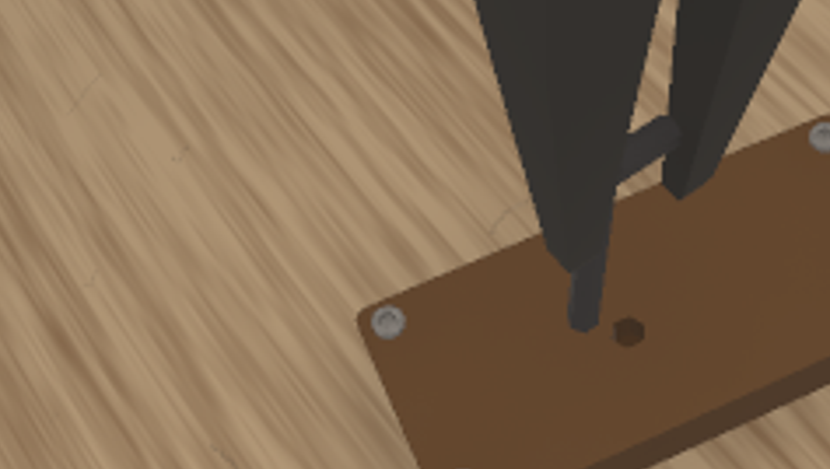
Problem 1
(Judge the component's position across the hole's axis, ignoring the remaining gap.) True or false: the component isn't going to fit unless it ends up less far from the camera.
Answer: False
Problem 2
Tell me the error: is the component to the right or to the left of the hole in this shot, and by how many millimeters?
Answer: To the left, 7.7 millimeters
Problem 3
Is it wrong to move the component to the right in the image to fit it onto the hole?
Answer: No
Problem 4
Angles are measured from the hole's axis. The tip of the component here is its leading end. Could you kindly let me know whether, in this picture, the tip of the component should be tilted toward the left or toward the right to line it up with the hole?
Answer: The tip should be tilted toward the right.
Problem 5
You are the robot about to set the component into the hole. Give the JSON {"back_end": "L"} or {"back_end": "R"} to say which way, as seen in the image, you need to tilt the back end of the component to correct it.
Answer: {"back_end": "L"}
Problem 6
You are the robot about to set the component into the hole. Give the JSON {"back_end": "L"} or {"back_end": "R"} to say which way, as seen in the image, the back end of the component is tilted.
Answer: {"back_end": "R"}
